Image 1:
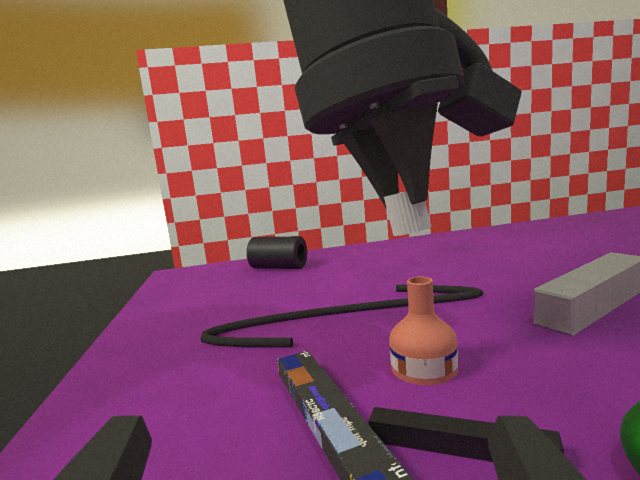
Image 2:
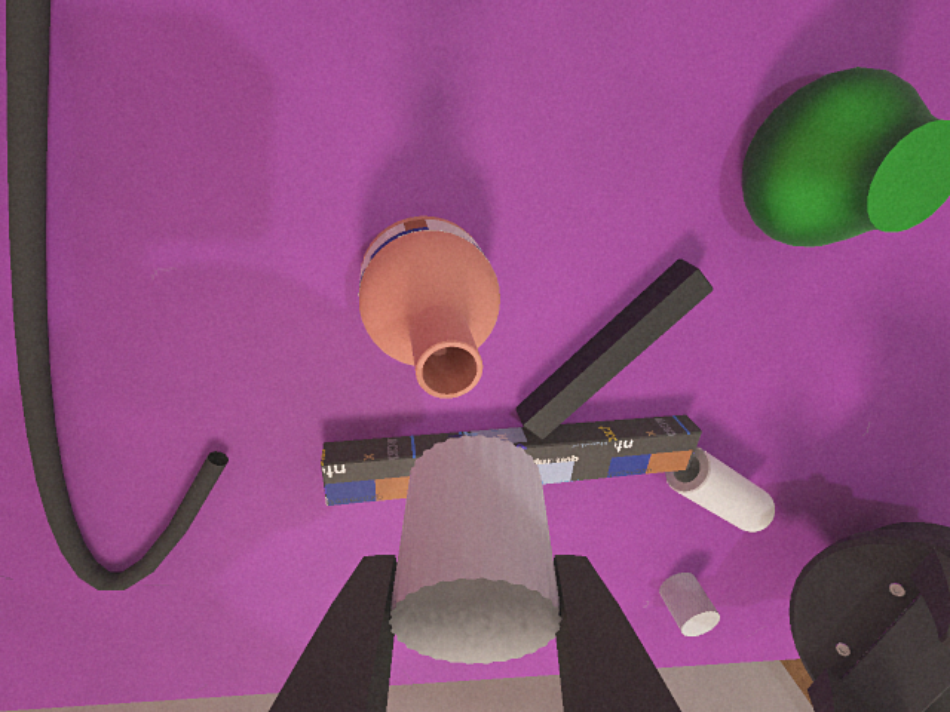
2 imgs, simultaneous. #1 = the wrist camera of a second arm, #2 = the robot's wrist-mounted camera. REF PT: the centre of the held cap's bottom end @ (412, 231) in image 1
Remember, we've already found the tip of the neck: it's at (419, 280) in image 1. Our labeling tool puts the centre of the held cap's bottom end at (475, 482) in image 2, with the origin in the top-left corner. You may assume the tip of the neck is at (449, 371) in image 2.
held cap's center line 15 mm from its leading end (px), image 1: (405, 203)
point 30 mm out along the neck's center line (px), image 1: (417, 227)
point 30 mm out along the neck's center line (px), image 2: (478, 474)
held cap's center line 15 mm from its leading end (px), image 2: (475, 573)
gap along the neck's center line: 28 mm
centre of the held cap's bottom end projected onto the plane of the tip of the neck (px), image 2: (449, 384)
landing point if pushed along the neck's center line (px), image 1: (414, 281)
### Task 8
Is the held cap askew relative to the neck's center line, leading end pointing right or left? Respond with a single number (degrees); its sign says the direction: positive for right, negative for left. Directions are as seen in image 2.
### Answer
12
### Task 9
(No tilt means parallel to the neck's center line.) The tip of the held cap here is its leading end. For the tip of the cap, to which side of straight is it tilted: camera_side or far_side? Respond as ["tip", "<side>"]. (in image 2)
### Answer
["tip", "camera_side"]
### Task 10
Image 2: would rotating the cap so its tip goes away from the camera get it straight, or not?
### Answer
yes
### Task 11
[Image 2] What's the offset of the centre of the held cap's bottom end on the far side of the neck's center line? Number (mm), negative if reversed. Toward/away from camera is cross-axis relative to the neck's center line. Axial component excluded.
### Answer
3
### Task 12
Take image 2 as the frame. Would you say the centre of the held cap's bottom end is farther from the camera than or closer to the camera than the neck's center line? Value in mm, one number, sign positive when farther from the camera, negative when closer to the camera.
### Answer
3
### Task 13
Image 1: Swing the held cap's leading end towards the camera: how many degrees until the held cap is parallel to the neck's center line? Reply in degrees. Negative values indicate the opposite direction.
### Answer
-6
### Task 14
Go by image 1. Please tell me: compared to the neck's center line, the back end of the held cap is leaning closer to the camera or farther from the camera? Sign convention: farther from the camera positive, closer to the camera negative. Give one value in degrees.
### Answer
6
